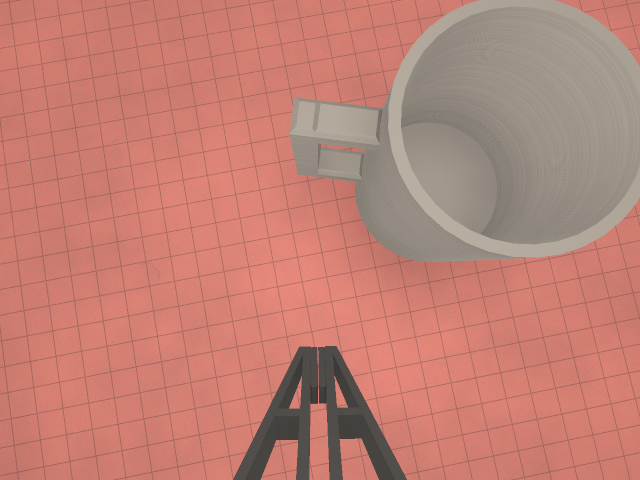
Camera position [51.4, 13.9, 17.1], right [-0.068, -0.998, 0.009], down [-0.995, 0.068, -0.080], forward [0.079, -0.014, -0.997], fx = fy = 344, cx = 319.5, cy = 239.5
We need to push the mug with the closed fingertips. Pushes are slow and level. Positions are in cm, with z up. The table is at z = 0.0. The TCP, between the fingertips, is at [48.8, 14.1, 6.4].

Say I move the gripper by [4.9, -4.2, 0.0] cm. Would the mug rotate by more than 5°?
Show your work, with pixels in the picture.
The push goes from [317, 354] to [438, 185].
In the picture, it goes mostly up.
The center of mass is at [439, 168]. Projected to the push's height, it's at [473, 141].
The push's line passes through the center of mass.
Pushing up, through the center of mass, slides it with almost no turn.
Answer: No.
